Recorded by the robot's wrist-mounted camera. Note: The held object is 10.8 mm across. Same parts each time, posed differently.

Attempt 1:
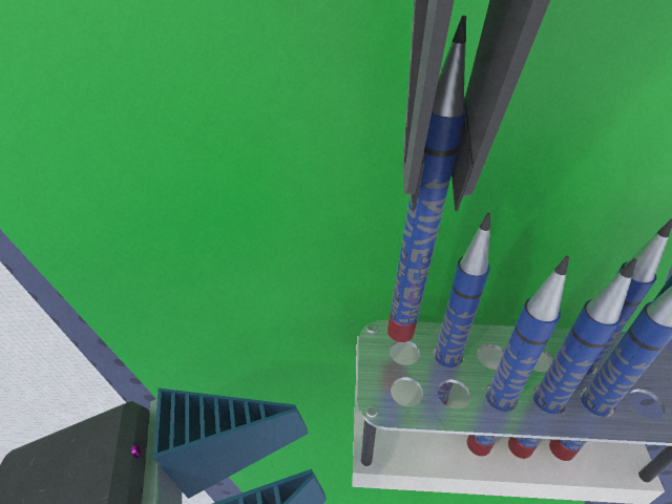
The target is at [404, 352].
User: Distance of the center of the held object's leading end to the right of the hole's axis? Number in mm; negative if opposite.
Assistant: -2.9
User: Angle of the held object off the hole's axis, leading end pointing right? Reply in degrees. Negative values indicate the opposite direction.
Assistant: -2
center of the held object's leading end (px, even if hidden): [400, 332]

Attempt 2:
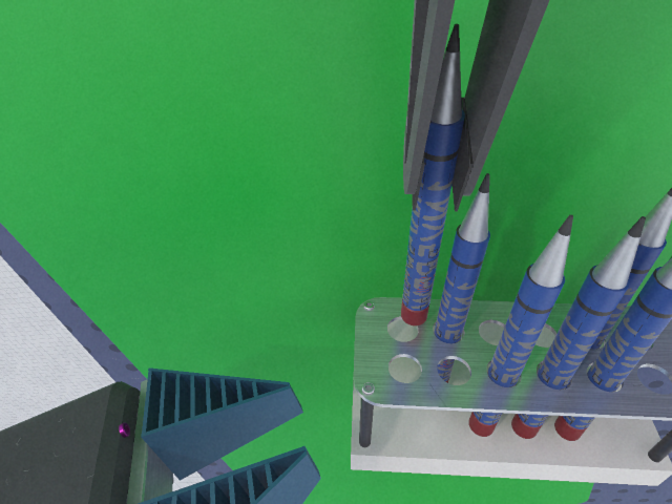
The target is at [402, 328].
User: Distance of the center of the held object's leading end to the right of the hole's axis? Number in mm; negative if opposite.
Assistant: 3.6
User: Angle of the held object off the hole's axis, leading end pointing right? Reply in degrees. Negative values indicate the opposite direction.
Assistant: 1
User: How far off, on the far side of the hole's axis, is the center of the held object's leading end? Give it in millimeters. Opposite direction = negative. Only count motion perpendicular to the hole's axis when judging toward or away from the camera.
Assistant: 7.1
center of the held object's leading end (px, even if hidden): [413, 315]

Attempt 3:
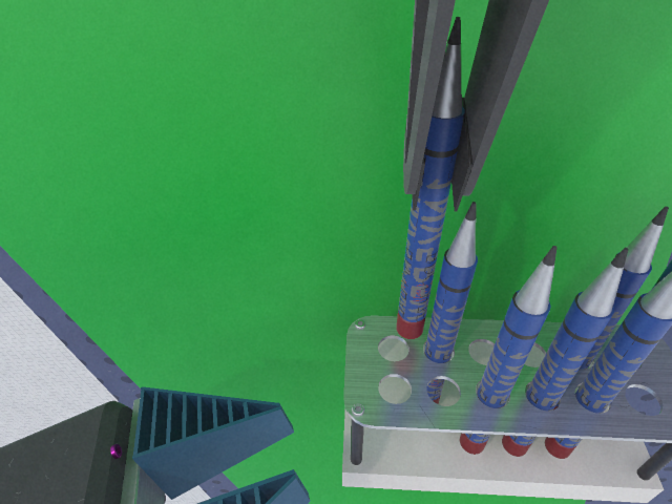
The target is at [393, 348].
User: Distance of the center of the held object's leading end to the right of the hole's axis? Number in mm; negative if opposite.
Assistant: 5.3
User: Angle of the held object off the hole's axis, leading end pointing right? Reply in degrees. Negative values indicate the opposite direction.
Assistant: 0
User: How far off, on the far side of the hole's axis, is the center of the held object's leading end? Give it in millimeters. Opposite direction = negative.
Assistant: 5.1
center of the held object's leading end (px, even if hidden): [409, 329]

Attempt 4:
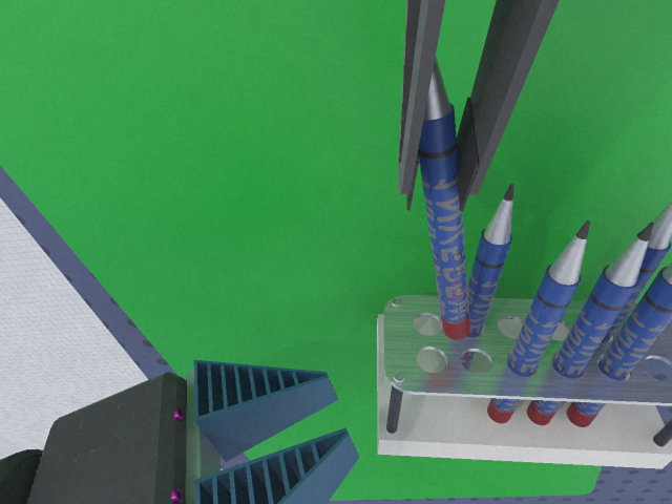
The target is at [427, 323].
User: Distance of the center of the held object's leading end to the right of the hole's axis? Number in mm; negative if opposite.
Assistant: 11.9
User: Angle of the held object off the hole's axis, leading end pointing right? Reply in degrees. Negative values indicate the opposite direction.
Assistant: 13
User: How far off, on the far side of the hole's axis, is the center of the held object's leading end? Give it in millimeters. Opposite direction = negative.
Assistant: -10.6
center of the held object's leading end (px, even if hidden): [456, 330]

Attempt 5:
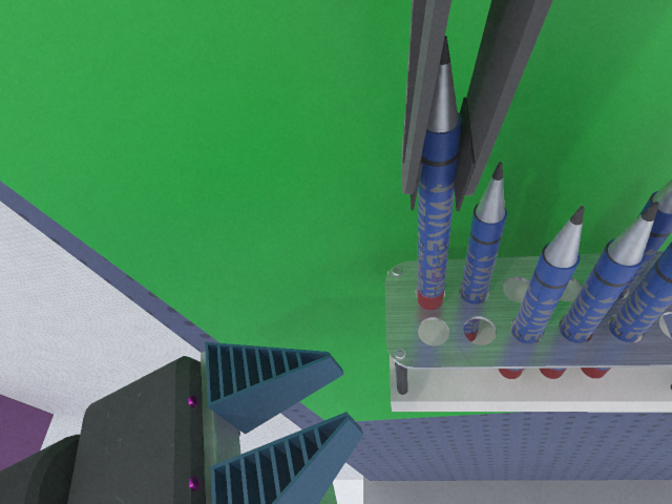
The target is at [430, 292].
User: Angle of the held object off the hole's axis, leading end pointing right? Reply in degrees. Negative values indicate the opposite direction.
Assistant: 0
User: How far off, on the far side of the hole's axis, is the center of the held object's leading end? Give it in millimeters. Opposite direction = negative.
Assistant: -4.5
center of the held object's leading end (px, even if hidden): [430, 299]

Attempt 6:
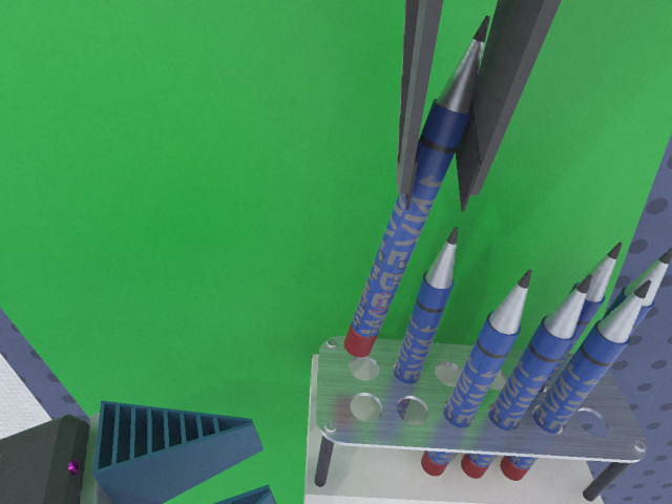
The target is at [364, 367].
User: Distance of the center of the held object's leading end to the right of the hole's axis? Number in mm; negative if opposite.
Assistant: -4.6
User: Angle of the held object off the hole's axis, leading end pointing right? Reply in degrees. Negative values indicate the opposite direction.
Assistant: -7
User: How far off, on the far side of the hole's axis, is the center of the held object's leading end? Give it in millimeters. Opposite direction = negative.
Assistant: -6.9
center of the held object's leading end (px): [356, 348]

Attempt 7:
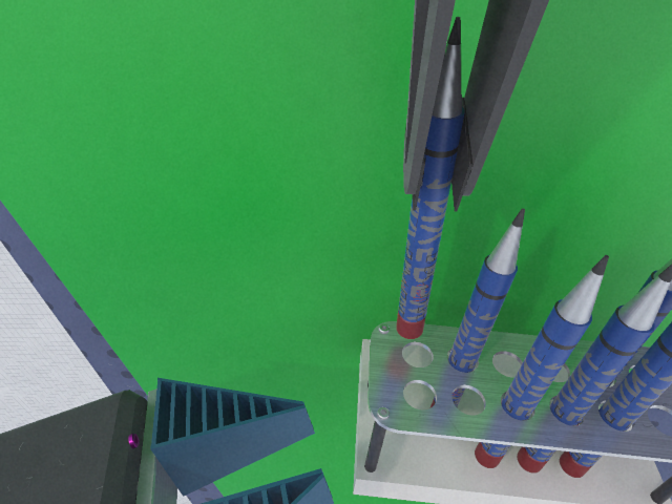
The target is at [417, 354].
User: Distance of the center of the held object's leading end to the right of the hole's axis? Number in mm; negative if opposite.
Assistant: -5.7
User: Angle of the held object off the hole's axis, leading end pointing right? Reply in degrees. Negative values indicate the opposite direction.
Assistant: 3
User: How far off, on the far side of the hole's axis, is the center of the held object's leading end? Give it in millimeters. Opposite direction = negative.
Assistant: 4.5
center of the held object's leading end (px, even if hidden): [409, 329]

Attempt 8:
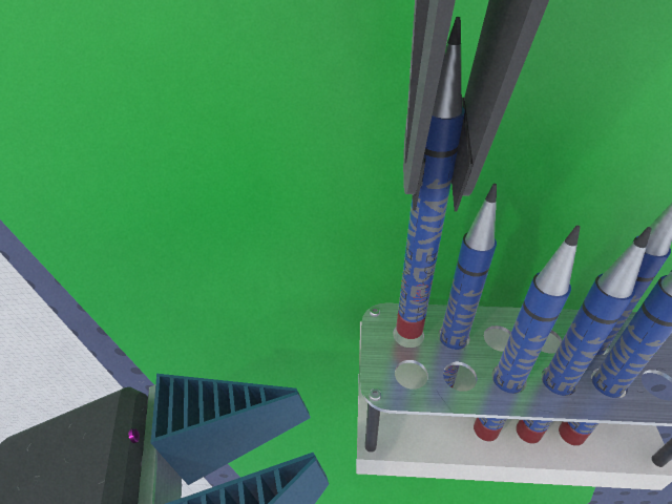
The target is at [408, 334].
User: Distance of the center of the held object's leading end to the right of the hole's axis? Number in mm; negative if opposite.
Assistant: 0.0
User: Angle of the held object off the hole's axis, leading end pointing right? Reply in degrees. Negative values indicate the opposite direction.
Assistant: 0
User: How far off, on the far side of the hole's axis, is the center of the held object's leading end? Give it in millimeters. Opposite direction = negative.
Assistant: 0.0
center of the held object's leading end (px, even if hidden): [409, 329]
